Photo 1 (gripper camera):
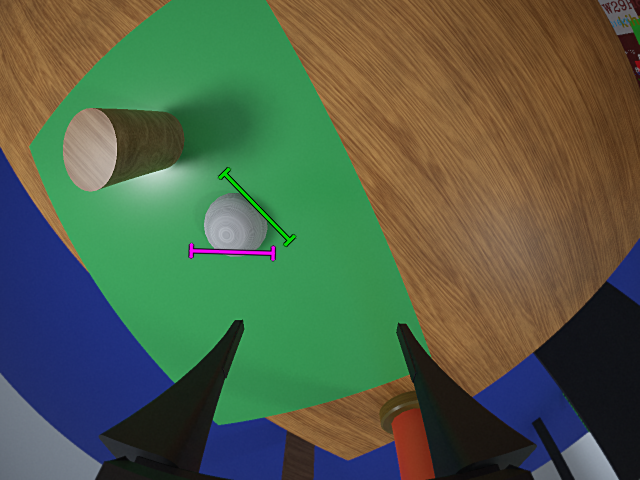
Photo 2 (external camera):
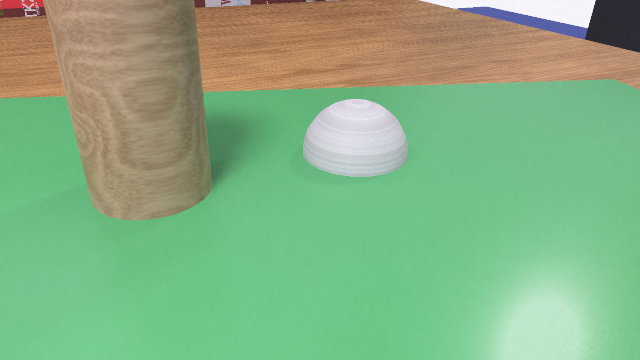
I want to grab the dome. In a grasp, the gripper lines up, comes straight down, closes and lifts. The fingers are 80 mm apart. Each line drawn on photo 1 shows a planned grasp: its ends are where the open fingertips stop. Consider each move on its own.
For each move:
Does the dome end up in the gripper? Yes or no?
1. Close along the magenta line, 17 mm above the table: No
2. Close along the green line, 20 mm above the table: No
